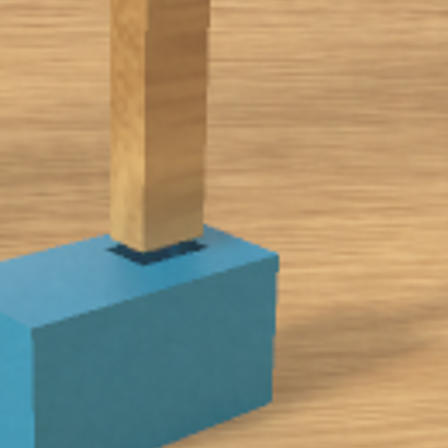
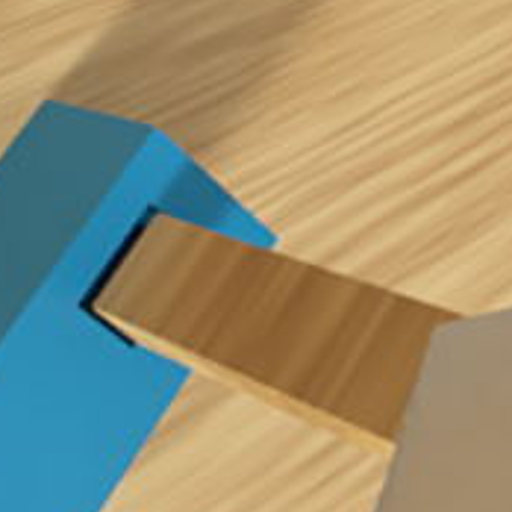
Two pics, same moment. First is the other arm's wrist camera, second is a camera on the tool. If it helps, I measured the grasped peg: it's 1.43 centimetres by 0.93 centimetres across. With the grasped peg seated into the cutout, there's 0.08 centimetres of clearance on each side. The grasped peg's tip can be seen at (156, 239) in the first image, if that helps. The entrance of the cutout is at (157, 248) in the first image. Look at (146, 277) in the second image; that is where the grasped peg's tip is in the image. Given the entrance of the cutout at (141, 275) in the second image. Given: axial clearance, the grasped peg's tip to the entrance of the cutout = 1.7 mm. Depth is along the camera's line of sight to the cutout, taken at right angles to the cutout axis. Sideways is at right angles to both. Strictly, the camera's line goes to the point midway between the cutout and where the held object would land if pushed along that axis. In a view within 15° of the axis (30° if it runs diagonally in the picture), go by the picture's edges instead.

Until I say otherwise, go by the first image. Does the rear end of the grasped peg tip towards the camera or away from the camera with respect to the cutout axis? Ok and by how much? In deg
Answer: 0°

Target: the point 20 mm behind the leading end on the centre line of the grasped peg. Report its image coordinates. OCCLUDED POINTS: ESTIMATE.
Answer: (158, 133)

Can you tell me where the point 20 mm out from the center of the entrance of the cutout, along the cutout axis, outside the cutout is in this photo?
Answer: (159, 143)

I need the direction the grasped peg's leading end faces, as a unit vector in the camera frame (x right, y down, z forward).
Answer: [-0.07, 0.91, 0.41]

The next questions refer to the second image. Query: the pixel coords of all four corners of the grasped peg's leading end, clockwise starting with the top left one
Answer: (156, 217), (195, 251), (137, 337), (95, 304)

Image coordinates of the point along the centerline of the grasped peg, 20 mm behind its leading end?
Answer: (234, 312)

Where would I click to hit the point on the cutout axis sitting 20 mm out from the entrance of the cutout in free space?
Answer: (227, 310)

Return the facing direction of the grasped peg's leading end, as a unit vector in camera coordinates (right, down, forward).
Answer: [-0.67, -0.05, 0.74]

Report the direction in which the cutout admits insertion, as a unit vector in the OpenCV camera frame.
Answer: [-0.67, -0.05, 0.74]

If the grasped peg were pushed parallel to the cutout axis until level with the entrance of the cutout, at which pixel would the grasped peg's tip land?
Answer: (139, 274)

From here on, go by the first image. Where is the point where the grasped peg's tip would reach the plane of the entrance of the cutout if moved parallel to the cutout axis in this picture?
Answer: (156, 248)
